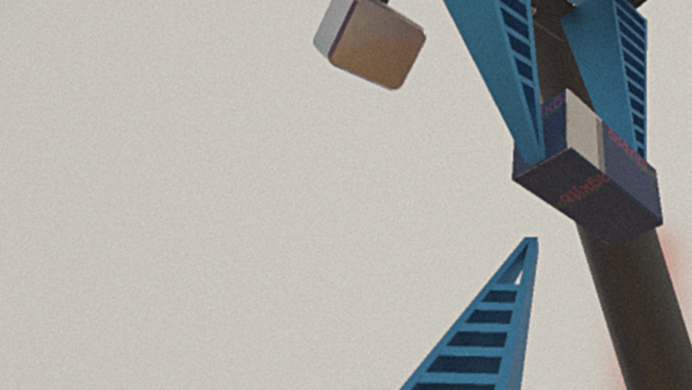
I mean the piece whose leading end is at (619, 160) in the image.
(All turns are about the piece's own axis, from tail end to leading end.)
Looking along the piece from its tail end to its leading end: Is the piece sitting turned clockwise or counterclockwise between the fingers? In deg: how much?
counterclockwise, 17°

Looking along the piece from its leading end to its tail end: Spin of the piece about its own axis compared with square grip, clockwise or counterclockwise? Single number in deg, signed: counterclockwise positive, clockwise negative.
-17

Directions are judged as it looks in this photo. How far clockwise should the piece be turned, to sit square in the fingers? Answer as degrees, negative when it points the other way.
-17

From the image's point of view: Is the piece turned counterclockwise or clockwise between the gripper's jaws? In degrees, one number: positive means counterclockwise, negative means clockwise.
-17
